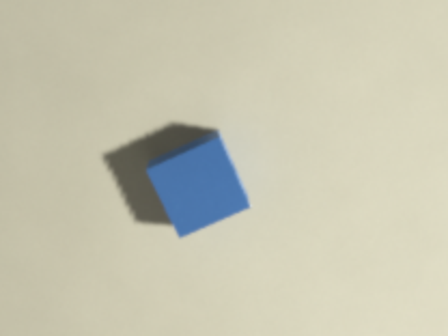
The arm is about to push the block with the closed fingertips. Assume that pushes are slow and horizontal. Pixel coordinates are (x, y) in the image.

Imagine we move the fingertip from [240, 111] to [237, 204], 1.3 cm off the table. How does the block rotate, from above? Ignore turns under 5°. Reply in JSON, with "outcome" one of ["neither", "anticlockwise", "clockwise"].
{"outcome": "clockwise"}
